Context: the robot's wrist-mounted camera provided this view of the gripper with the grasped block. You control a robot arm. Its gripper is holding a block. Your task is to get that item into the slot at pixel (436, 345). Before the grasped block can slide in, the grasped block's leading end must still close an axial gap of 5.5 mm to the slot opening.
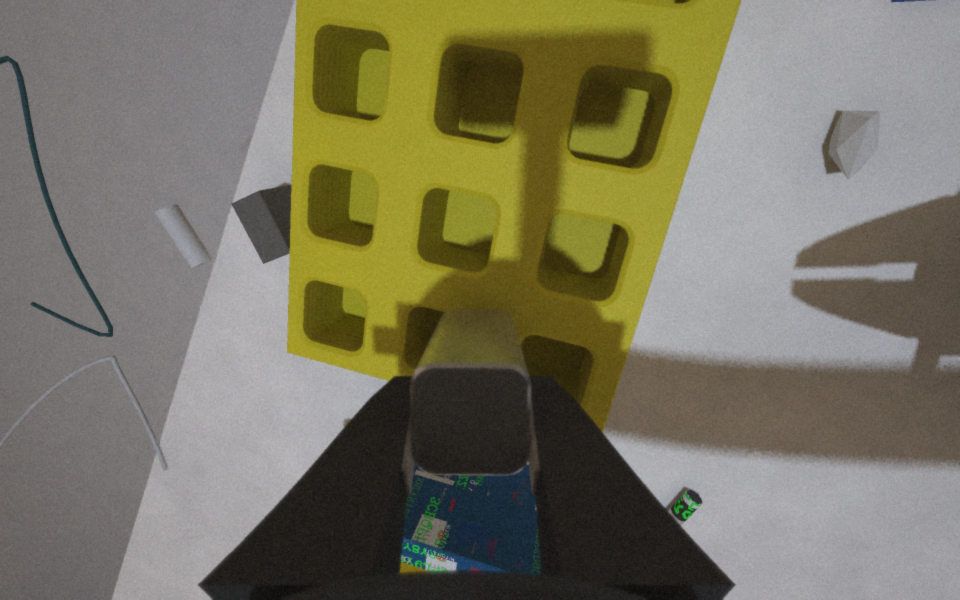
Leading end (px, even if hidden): (476, 344)
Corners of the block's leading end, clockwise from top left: (441, 310), (511, 311), (510, 377), (442, 376)
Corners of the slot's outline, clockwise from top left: (408, 304), (476, 321), (464, 385), (400, 367)
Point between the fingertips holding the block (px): (472, 386)
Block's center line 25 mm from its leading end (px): (475, 363)
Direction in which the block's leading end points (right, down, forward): [0.01, -0.17, 0.99]
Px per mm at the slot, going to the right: 2.2
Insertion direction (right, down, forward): [0.22, -0.29, 0.93]
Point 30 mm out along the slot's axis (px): (412, 376)
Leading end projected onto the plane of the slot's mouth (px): (479, 339)
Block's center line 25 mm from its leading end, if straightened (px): (461, 371)
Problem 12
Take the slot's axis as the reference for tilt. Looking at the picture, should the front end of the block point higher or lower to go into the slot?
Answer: higher
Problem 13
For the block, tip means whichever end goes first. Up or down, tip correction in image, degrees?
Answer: Up 7.5°
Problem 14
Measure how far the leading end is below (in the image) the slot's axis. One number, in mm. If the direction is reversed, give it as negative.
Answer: -4.6
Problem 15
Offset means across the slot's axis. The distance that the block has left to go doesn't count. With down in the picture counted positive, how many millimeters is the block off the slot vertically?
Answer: -4.6 mm
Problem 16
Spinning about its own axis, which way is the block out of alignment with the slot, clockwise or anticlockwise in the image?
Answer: It's out anticlockwise.
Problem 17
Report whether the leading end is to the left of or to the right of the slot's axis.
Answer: Right
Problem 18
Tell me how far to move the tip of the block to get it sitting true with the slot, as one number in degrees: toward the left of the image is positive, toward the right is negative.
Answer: -11.7°
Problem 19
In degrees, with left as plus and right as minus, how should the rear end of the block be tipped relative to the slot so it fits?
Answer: +11.7°
